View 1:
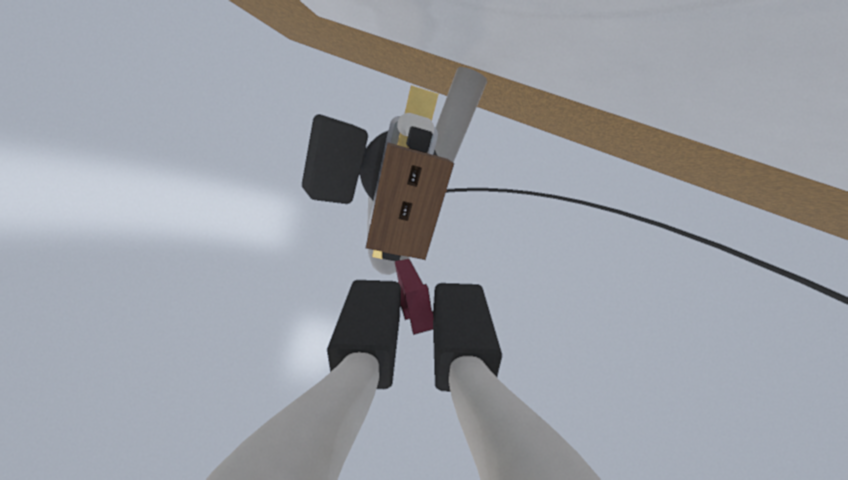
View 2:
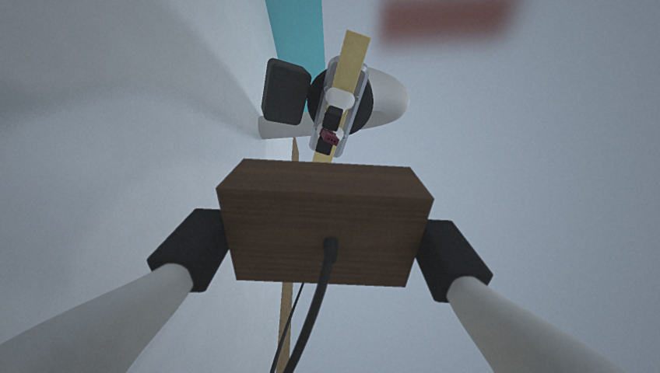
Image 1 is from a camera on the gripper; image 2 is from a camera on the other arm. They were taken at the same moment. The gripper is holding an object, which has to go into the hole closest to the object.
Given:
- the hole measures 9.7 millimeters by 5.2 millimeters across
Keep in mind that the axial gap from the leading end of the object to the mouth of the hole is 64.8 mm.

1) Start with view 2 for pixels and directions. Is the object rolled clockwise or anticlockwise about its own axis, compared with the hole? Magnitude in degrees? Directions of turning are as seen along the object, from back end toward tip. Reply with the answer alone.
22.6° anticlockwise
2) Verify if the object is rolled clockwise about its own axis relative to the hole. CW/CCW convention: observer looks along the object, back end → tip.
No
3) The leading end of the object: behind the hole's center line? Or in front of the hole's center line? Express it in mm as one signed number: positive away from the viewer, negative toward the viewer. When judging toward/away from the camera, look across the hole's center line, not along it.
-3.1
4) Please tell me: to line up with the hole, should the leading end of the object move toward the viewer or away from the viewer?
Away
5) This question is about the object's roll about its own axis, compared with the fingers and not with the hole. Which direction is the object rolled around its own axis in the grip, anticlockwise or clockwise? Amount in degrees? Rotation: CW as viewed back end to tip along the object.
10.9° anticlockwise
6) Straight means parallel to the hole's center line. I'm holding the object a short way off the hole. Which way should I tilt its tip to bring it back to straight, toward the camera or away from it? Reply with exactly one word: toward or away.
away
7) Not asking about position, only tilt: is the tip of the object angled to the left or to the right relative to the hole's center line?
Right
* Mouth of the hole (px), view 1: (405, 211)
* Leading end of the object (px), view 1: (404, 274)
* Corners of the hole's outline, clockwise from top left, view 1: (402, 200), (413, 203), (408, 221), (398, 219)
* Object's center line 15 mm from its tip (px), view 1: (415, 298)
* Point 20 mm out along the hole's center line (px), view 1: (407, 224)
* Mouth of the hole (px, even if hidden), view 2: (331, 203)
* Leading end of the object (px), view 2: (331, 140)
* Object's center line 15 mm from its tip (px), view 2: (328, 135)
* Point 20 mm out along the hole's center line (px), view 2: (331, 178)
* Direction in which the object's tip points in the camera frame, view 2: [0.13, 0.40, -0.91]
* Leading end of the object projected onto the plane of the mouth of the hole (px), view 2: (331, 196)
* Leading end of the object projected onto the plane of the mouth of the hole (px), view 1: (399, 209)
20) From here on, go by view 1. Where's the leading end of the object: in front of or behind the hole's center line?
In front
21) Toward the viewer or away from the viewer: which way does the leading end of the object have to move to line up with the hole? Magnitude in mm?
1.2 mm away
